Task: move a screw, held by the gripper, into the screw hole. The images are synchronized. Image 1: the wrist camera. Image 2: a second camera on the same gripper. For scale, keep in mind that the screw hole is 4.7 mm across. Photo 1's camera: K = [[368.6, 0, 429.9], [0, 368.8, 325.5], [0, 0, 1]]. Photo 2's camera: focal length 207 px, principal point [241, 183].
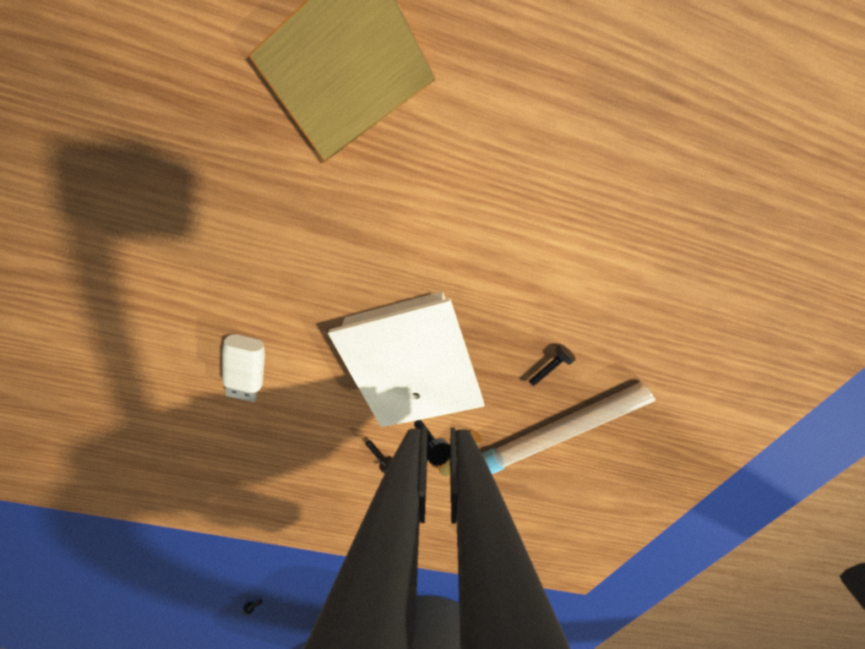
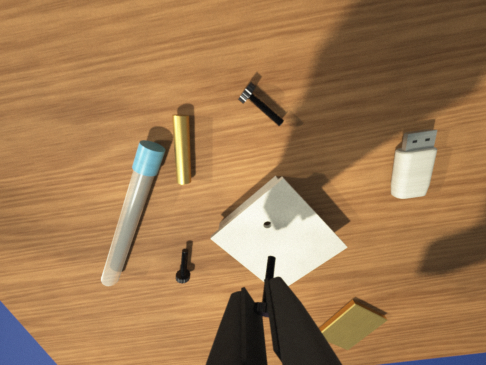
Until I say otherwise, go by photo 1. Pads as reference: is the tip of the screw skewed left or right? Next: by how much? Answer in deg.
left, 23°
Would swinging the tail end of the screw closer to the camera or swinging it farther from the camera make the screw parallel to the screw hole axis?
farther
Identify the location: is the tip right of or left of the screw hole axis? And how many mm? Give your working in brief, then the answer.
Tip at [418, 423], screw hole at [415, 396]
Gap along the axis ≈ 19.8 mm
Pushed straight in, it lands at [420, 390]
Its miss has a component of 4.2 px right
Scale that way ≈ 2.17 px/mm
Offset = 4.2 / 2.17 = 1.9 mm
Answer: right, 1.9 mm
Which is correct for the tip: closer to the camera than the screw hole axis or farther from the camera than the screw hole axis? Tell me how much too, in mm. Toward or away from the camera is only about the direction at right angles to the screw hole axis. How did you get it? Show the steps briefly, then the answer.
Photo 1: tip at [418, 423], screw hole at [415, 396]
Photo 2: tip at [271, 257], screw hole at [267, 224]
Let g be the gap along the axis, d the offset away from photo 1's camera, and s the offset to the right in photo 1
s ≈ 1.9 mm
In photo 1 it looks 11.0 mm out along the axis: 0.7 g + 0.72 d - 0.01 s = 11.0
In photo 2 it looks 14.8 mm out along the axis: 0.57 g - 0.81 d + 0.12 s = 14.8
Solving: g = 19.9 mm, d = -4.0 mm
Answer: closer, 4.0 mm
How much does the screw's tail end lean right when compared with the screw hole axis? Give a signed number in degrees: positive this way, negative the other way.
22
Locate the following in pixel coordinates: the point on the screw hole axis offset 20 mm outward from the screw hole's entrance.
[412, 429]
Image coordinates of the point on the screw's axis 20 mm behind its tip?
[436, 449]
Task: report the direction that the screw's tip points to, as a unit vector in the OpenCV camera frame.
[-0.37, -0.24, 0.90]
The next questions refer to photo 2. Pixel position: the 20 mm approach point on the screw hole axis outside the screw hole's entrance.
[273, 249]
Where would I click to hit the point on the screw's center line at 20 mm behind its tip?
[266, 305]
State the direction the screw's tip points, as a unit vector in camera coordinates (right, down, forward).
[0.21, -0.74, 0.64]
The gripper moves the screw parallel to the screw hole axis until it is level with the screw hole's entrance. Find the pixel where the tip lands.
[266, 231]
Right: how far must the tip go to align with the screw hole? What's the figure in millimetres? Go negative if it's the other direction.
1.3
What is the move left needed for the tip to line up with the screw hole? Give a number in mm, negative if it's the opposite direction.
-1.3
